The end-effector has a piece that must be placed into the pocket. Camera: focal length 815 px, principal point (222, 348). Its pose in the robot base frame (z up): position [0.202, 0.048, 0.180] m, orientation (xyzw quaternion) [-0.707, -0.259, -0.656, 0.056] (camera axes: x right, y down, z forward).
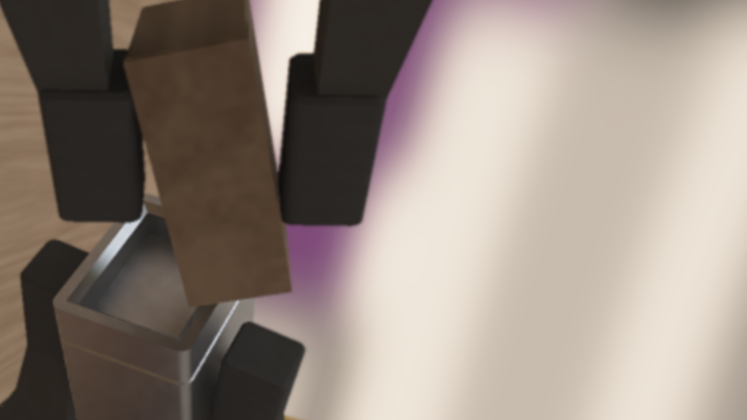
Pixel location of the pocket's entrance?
(160, 265)
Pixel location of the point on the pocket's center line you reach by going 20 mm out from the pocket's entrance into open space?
(153, 123)
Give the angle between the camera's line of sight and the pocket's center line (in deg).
45.7°
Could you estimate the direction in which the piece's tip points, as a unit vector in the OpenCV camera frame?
[0.19, 0.78, 0.60]
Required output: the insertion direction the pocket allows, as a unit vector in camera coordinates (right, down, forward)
[-0.02, 0.64, 0.77]
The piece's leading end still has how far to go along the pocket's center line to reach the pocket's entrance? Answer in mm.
4.6 mm
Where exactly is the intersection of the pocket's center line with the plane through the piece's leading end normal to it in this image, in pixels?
(159, 236)
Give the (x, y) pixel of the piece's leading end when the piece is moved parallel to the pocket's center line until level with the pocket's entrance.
(239, 289)
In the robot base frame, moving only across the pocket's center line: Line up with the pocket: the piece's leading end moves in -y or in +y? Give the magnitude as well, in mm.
+y, 0.9 mm
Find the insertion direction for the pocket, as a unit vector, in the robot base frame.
[0.97, -0.24, 0.04]
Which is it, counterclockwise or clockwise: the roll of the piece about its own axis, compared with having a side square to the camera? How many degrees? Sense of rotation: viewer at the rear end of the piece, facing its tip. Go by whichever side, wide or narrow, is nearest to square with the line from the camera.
Clockwise, 6.4°
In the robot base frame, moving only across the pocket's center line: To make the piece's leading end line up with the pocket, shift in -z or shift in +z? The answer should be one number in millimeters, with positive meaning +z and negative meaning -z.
-10.1
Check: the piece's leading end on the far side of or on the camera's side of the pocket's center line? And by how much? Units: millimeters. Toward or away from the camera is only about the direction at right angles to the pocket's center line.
Camera's side, 4.0 mm
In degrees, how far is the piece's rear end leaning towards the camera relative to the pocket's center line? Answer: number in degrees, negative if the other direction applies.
-12.6
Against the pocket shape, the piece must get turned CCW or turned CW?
CW
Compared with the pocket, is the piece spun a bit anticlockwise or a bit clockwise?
anticlockwise
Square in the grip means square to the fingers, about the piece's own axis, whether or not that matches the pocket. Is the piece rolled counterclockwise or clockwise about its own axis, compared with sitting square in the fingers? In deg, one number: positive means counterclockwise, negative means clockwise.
-1.3
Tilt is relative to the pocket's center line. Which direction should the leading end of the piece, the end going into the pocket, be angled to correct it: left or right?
left
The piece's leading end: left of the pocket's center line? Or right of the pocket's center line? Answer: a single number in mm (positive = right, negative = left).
9.3
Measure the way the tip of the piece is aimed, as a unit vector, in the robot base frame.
[0.88, -0.36, 0.30]
